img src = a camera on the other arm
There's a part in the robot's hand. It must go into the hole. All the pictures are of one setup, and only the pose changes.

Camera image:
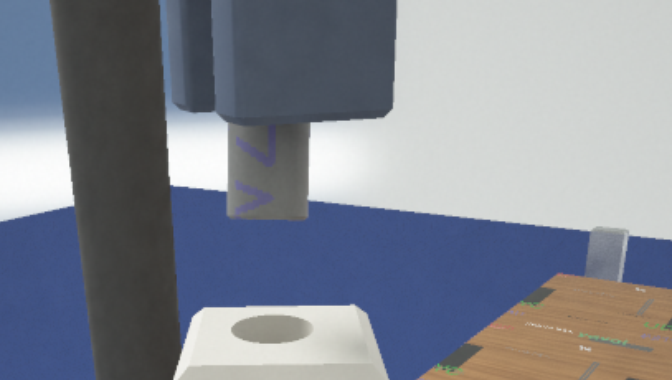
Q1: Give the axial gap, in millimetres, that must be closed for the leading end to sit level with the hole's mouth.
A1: 17.1 mm

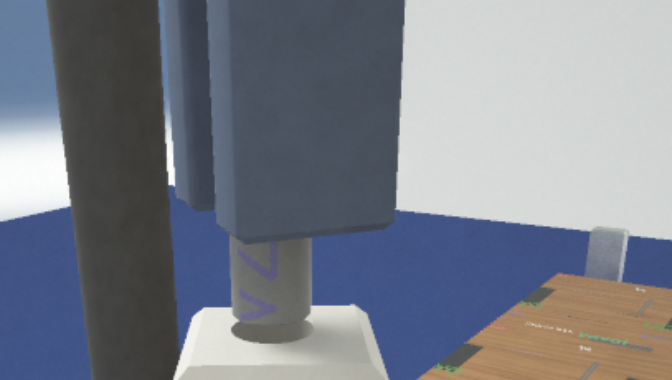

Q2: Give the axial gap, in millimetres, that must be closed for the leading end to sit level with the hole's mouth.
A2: 2.4 mm

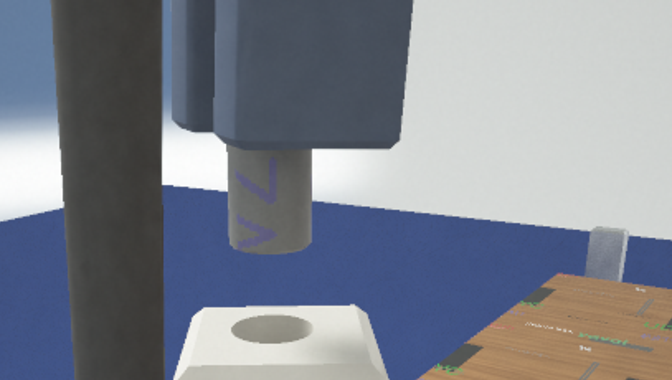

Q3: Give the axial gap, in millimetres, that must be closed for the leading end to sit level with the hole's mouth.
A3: 13.8 mm

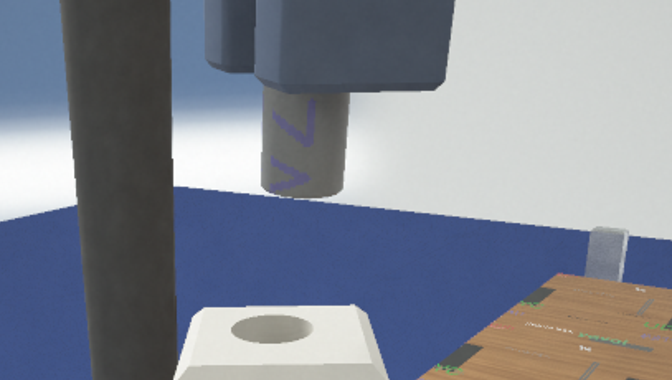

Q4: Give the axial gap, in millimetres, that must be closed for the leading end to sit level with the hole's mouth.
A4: 21.9 mm
